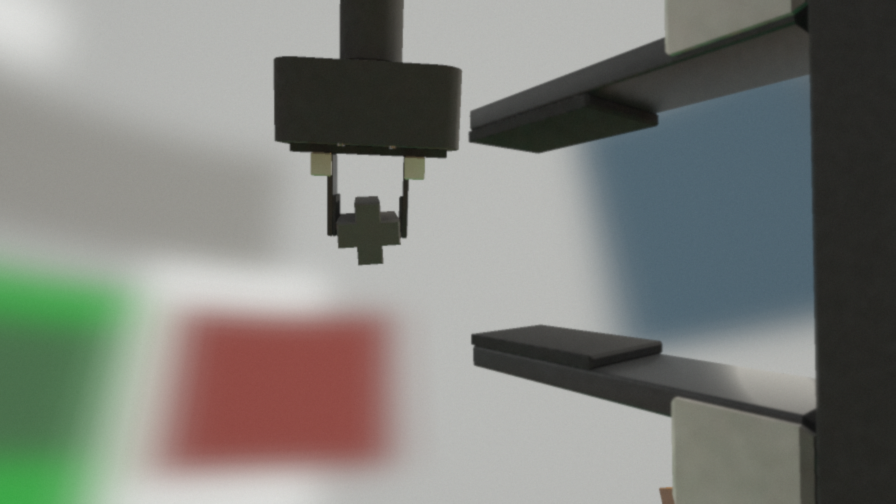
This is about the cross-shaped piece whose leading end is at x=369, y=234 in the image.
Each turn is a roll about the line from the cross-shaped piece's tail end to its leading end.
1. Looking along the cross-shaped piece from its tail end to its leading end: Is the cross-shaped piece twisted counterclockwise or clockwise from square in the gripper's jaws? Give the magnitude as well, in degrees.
Clockwise, 4°
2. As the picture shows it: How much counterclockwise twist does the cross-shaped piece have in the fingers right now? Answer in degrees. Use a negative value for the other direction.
+4
